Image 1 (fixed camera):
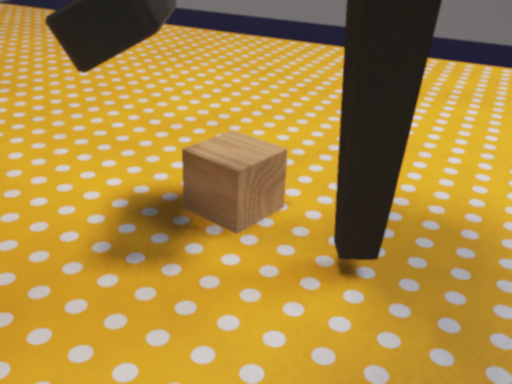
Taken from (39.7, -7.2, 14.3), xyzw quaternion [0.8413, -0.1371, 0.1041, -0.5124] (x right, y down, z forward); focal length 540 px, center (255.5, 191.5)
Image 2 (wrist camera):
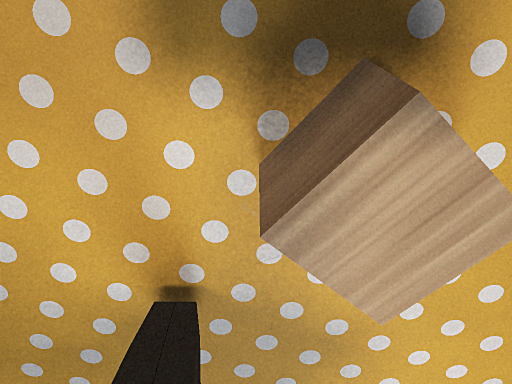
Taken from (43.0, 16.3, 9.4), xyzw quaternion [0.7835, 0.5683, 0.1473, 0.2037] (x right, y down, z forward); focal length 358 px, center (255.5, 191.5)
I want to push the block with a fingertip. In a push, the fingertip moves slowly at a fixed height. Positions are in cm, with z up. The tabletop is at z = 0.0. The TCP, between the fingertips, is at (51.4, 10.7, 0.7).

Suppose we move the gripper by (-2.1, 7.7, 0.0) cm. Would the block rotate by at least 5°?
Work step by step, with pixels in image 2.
The push goes from (179, 316) to (395, 207).
In image 2, it goes mostly right.
The center of mass is at (372, 188). Projected to the push's height, it's at (361, 170).
The push's line passes below the center of mass.
Pushing right, below the center of mass, turns it counterclockwise.
Answer: Yes

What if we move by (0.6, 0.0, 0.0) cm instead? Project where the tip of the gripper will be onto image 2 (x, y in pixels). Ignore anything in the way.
(185, 327)
